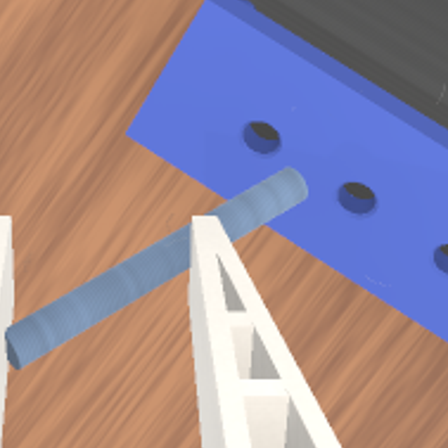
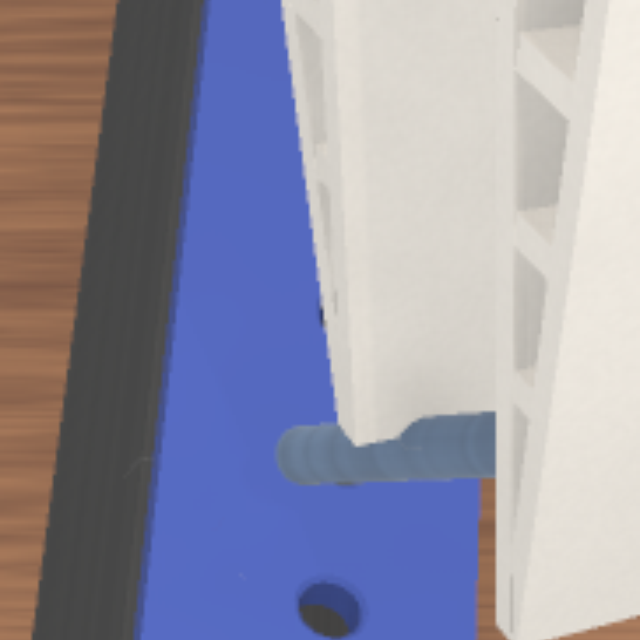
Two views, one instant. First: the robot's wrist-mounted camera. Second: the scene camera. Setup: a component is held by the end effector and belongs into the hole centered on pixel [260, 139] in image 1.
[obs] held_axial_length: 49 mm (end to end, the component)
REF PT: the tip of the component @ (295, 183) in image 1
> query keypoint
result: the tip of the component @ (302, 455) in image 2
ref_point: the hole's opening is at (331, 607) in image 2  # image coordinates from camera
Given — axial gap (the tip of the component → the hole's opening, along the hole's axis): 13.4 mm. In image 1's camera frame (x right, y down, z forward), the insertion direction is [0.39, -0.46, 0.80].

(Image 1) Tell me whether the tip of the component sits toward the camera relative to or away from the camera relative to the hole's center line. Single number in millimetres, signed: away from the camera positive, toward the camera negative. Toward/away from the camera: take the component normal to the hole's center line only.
-5.7
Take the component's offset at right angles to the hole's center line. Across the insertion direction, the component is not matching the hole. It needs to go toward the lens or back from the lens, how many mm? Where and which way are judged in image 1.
Back from the lens, 5.7 mm.
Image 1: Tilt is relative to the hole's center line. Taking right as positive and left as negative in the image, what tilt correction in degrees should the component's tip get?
-29°
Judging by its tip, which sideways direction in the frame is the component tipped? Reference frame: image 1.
Right
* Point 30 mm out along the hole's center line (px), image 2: (427, 429)
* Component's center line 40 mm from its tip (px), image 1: (65, 318)
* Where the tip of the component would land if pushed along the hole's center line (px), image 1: (317, 134)
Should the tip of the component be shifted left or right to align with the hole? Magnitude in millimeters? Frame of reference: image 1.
Left, 7.5 mm
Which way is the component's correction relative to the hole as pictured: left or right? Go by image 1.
Left
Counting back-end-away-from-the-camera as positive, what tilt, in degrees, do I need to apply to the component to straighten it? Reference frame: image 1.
-17 degrees
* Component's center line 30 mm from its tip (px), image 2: (491, 444)
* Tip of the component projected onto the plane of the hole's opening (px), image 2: (265, 533)
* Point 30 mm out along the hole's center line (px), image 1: (199, 256)
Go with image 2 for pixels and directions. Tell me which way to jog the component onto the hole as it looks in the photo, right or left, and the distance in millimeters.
Right, 8.5 millimeters
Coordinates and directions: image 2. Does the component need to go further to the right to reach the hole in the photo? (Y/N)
Y
